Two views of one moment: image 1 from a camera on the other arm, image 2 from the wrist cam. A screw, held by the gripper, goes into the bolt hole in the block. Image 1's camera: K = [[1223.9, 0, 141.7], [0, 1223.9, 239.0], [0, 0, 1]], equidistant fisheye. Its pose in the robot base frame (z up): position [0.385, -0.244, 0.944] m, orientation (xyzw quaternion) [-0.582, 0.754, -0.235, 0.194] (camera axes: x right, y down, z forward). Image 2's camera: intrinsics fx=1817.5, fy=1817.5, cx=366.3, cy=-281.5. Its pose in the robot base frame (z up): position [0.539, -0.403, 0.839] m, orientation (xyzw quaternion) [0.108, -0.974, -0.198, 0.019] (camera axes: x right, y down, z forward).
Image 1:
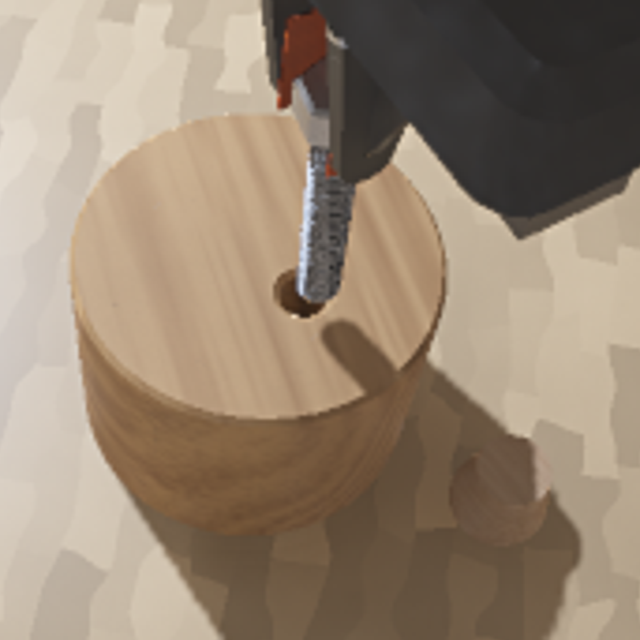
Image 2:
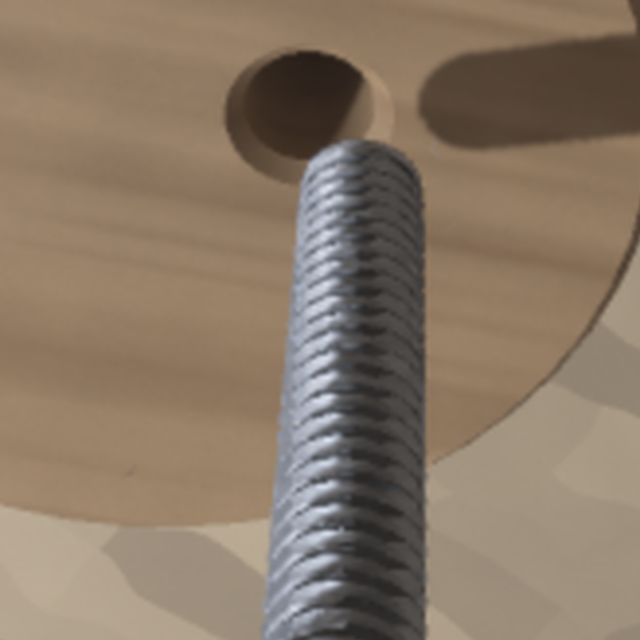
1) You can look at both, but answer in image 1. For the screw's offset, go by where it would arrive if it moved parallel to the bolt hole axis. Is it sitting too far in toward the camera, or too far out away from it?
Too far in toward the camera
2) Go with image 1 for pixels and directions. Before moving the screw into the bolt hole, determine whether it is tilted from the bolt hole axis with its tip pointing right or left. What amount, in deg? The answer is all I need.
2° right
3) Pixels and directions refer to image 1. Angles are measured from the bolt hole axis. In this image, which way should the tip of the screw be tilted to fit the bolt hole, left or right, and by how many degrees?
Left, 2 degrees
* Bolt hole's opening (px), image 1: [303, 293]
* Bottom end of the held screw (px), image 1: [318, 285]
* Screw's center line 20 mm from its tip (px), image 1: [325, 231]
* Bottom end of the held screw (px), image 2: [362, 186]
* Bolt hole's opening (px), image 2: [308, 117]
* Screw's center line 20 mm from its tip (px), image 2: [355, 370]
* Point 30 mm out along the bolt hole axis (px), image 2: [294, 373]
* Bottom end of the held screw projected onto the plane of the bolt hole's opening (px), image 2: [363, 116]
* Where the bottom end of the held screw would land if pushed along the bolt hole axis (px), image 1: [314, 308]
